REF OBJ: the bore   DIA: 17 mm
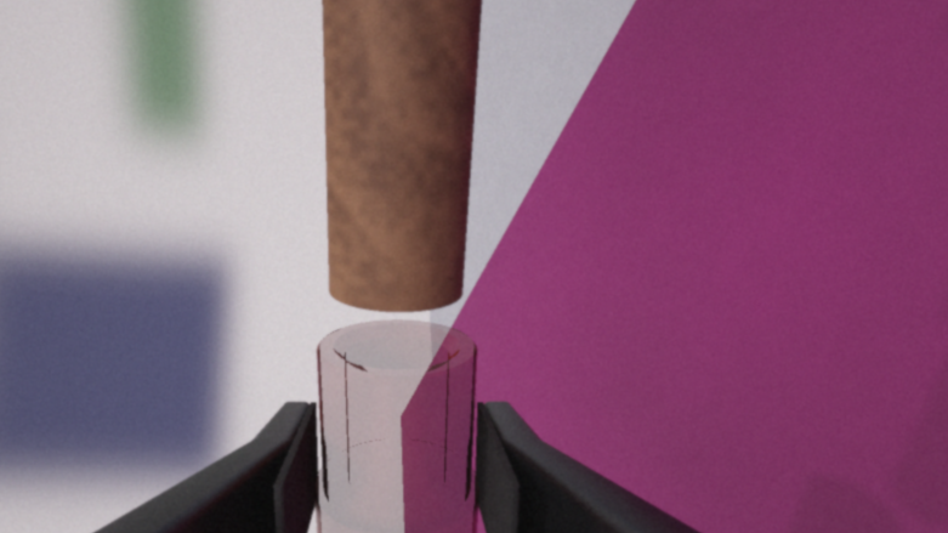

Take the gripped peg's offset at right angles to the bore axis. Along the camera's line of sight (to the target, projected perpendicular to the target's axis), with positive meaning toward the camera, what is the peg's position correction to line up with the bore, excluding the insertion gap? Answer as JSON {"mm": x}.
{"mm": -17}
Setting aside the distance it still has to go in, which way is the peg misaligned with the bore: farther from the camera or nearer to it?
Nearer
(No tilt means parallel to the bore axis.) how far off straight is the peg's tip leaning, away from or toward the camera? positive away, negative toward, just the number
+2°
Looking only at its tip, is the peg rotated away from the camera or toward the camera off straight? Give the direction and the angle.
Away from the camera, 2°
